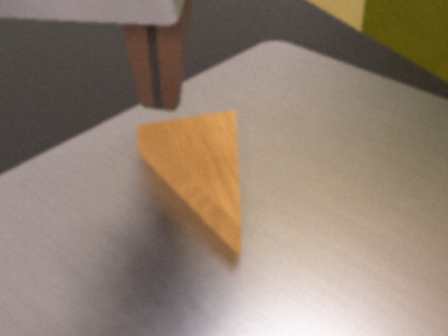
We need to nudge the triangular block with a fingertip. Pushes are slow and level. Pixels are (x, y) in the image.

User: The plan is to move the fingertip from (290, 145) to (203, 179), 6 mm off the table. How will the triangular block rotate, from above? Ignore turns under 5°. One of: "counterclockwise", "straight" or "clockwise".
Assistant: clockwise
